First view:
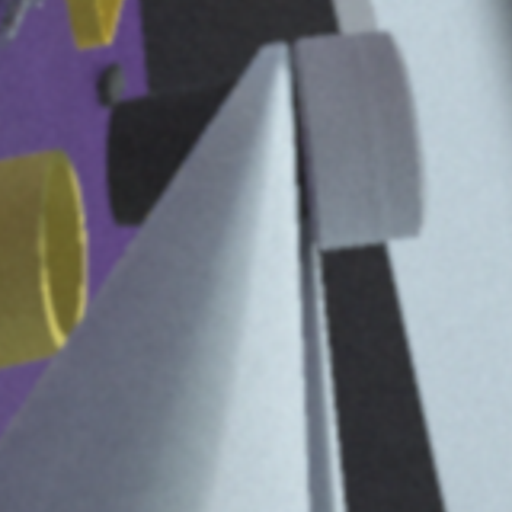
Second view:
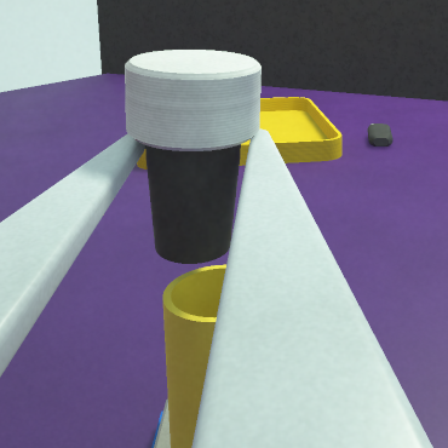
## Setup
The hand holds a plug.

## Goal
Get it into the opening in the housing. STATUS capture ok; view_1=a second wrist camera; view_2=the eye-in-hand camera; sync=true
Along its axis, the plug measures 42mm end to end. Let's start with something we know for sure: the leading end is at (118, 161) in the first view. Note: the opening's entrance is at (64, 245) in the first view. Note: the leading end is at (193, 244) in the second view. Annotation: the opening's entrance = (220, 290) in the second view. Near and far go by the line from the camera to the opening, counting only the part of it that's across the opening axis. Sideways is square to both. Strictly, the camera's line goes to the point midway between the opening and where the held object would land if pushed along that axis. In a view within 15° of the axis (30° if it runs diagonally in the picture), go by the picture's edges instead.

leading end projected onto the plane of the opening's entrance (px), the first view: (67, 172)
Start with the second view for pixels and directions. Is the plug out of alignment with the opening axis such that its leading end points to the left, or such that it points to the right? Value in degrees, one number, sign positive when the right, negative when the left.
-3
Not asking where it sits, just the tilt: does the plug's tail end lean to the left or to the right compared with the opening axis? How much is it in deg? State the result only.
right, 3°
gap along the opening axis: 7.3 mm
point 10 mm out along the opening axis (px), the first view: (139, 229)
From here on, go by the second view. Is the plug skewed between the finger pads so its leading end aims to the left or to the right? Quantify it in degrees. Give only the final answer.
left, 2°
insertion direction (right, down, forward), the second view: [0.01, 0.99, 0.16]
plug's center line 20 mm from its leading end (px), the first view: (256, 145)
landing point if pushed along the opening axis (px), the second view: (194, 275)
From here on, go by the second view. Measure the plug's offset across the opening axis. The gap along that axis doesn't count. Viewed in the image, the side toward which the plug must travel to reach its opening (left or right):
Right
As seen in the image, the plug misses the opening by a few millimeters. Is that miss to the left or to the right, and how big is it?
To the left, 5.4 mm
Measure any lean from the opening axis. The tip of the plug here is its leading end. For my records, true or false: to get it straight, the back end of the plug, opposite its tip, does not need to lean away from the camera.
False
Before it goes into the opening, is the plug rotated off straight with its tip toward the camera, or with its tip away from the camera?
It's rotated with its tip away from the camera.
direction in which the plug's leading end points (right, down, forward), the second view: [-0.04, 0.97, 0.23]
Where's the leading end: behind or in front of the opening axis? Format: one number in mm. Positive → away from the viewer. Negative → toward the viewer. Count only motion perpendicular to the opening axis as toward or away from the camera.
+8.1
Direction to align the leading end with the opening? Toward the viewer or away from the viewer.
toward
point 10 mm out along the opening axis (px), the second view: (218, 246)
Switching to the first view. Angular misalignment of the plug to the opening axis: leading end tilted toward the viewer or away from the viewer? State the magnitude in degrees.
away, 2°
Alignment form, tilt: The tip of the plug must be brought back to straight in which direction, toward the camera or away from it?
The tip must be brought back 2° toward the camera.
